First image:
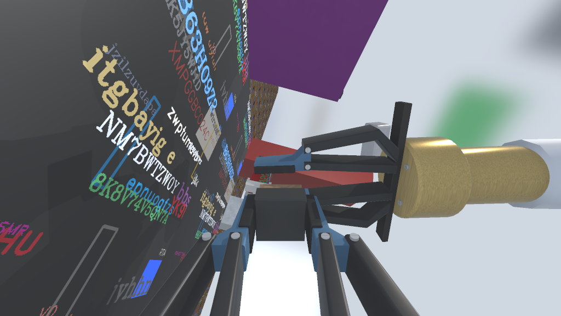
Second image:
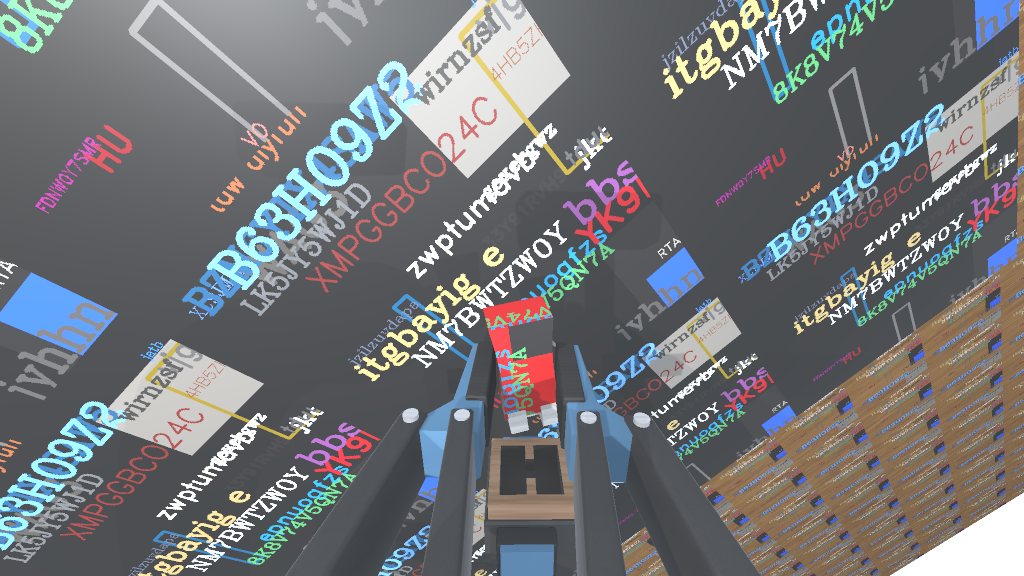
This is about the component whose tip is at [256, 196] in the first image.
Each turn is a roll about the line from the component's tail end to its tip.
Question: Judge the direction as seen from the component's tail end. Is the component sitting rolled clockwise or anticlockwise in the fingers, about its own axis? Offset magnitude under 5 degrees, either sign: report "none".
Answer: anticlockwise
